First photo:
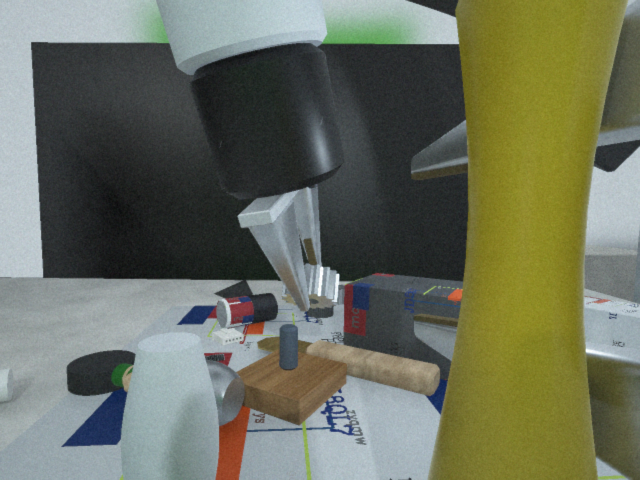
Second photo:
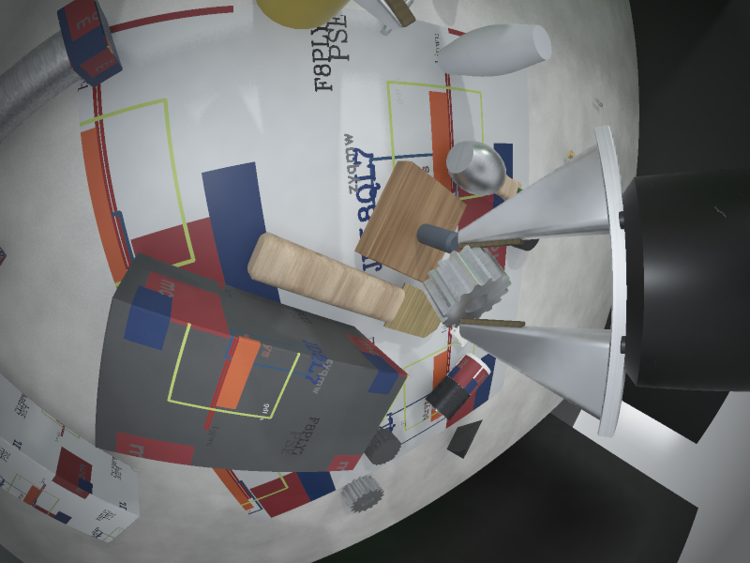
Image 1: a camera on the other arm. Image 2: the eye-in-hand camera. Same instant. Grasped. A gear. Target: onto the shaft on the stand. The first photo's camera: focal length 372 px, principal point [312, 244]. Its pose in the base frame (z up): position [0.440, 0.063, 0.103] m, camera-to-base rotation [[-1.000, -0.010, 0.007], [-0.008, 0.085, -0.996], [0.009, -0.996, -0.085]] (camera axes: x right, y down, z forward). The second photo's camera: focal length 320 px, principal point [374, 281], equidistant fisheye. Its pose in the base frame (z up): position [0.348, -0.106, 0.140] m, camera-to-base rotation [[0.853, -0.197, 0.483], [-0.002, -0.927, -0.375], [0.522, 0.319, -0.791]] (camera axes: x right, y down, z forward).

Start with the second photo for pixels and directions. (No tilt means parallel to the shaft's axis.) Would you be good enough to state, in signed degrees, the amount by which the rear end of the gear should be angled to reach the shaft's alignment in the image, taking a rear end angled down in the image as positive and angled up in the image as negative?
-29°

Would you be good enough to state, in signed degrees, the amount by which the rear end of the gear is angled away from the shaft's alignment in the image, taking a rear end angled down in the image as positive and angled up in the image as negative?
+29°

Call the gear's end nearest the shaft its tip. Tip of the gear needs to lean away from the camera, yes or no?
Yes

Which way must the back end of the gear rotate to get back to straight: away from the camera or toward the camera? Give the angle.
Toward the camera, 7°

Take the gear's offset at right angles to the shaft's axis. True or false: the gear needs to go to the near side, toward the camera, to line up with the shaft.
False

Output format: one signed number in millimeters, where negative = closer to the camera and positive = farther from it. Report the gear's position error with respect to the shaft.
-7.4
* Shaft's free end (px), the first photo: [288, 325]
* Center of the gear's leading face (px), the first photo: [309, 301]
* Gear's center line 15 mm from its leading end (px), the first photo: [311, 277]
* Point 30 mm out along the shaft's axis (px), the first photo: [288, 274]
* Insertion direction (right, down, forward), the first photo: [-0.01, 1.00, 0.08]
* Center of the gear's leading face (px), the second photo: [456, 272]
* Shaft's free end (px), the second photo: [456, 244]
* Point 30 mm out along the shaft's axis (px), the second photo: [506, 261]
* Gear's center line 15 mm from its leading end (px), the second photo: [475, 299]
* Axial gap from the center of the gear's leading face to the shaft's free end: 12.7 mm
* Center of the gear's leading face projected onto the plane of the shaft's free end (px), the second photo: [437, 263]
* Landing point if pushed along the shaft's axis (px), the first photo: [308, 322]

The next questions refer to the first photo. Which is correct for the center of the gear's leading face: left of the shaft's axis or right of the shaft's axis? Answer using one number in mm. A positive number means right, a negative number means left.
+11.7

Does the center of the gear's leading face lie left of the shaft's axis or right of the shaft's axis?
Right
